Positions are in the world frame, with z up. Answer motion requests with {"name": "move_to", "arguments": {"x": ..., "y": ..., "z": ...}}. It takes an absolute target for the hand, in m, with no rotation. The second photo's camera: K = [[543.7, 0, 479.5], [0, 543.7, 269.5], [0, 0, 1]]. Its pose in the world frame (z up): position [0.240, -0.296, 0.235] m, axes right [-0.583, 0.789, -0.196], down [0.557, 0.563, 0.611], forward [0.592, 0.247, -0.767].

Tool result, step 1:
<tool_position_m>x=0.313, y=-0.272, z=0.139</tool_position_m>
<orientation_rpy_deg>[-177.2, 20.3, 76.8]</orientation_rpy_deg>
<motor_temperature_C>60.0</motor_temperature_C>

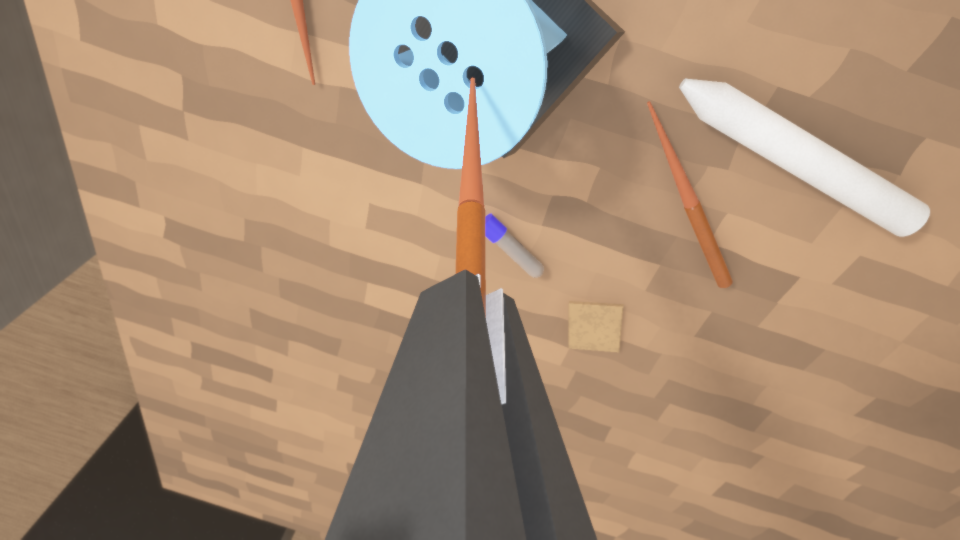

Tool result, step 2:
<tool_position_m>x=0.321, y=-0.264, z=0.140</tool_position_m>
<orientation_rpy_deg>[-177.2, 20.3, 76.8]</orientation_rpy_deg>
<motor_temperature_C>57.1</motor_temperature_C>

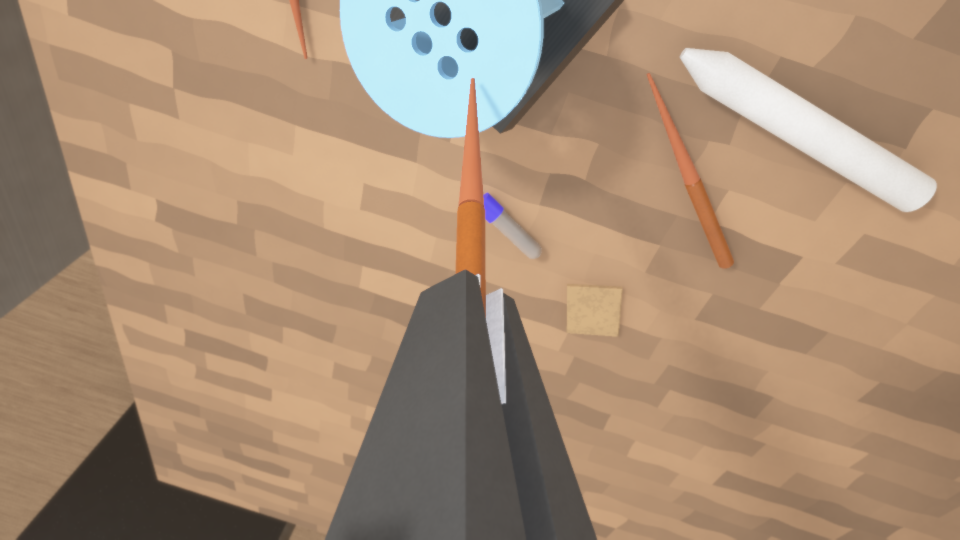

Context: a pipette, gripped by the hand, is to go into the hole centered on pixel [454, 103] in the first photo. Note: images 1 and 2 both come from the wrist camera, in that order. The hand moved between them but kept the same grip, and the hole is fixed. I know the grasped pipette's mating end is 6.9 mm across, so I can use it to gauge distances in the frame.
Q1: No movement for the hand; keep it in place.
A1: {"name": "move_to", "arguments": {"x": 0.321, "y": -0.264, "z": 0.140}}
